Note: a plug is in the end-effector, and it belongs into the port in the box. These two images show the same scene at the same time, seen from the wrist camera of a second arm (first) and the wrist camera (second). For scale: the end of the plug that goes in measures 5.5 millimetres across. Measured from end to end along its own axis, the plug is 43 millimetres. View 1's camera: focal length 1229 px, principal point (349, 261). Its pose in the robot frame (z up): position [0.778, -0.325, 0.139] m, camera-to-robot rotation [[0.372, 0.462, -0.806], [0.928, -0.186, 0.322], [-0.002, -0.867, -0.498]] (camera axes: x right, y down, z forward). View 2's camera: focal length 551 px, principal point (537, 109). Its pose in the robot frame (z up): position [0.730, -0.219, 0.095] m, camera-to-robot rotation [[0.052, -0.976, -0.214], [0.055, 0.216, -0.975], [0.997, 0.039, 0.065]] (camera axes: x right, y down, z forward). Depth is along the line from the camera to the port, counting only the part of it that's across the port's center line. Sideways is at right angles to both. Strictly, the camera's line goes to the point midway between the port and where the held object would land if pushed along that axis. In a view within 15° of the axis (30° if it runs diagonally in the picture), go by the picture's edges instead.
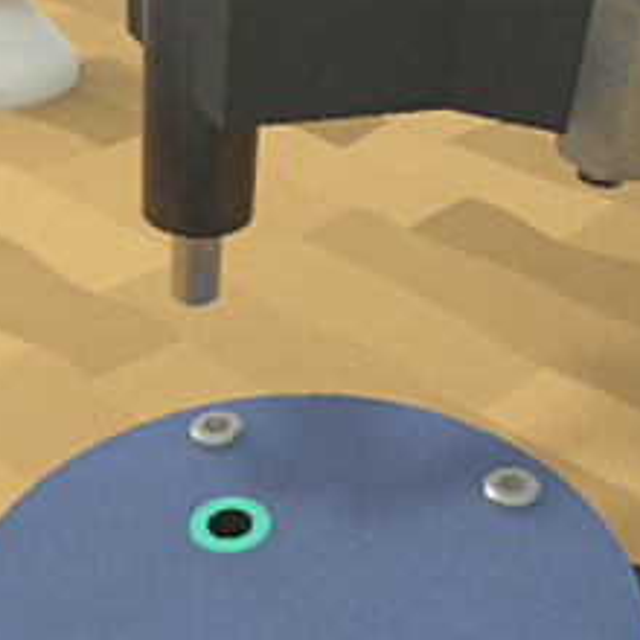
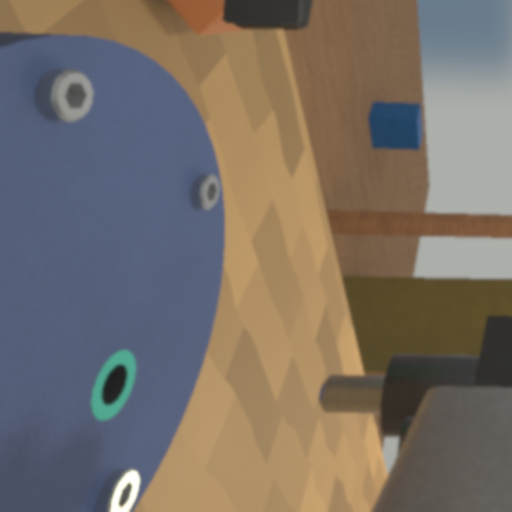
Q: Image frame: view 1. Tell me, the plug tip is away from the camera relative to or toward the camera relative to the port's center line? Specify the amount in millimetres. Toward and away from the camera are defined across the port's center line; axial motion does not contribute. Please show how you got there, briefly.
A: View 1: tip at (194, 297), port at (230, 524)
View 2: tip at (324, 393), port at (114, 384)
Let g be the gap along the axis, d the offset away from view 1's camera, and s the offset to the right in view 1
s ≈ -2.2 mm
In view 1 it looks 24.7 mm out along the axis: 0.75 g + 0.66 d + 0.01 s = 24.7
In view 2 it looks 1.1 mm across the axis (down is positive): 0.9 d + 0.43 s = 1.1
Solving: g = 31.0 mm, d = 2.3 mm
=> Away, 2.3 mm
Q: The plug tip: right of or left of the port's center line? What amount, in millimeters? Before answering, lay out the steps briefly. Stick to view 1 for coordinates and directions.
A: Tip at (194, 297), port at (230, 524)
Gap along the axis ≈ 31.0 mm
Pushed straight in, it lands at (211, 513)
Its miss has a component of 18.2 px left
Scale that way ≈ 8.25 px/mm
Offset = 18.2 / 8.25 = 2.2 mm
=> Left, 2.2 mm
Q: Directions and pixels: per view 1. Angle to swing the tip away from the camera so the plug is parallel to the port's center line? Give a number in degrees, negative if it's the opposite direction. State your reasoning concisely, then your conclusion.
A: Tip at (194, 297)
20 mm back along its center line: (200, 133)
If it were straight, that would be at (182, 130)
The difference has a component of 2.4 px toward the camera
At about 3.95 px/mm, that's 2.4 / 3.95 = 0.6 mm
Its back end leans asin(0.6 / 20) = 2° that way, so its tip points away from the camera
=> -2
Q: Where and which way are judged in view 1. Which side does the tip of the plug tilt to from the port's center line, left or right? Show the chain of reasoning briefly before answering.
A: Tip at (194, 297)
20 mm back along its center line: (200, 133)
If it were straight, that would be at (182, 130)
The difference has a component of 18.0 px right
At about 9.87 px/mm, that's 18.0 / 9.87 = 1.8 mm
Its back end leans asin(1.8 / 20) = 5° that way, so its tip points left
=> Left
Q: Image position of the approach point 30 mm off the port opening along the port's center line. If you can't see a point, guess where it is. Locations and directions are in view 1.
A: (216, 315)
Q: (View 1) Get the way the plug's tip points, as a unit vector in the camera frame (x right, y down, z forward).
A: [-0.09, 0.85, 0.51]
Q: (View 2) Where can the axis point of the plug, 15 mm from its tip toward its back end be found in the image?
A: (416, 395)
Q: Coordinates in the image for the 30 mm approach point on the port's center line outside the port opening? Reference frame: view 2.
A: (313, 385)
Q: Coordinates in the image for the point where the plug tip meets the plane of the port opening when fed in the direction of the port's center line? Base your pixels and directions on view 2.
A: (123, 392)
